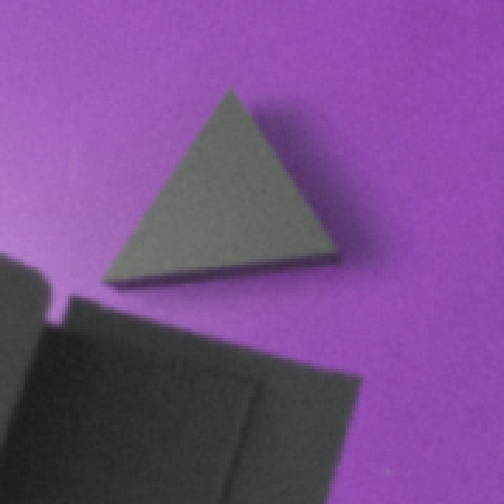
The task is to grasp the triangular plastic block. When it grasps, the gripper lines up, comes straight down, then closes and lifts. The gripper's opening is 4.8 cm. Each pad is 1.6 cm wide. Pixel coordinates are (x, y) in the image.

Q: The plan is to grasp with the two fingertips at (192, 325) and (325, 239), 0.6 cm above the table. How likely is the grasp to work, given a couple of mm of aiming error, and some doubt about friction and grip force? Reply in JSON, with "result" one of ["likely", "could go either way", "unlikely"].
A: {"result": "could go either way"}
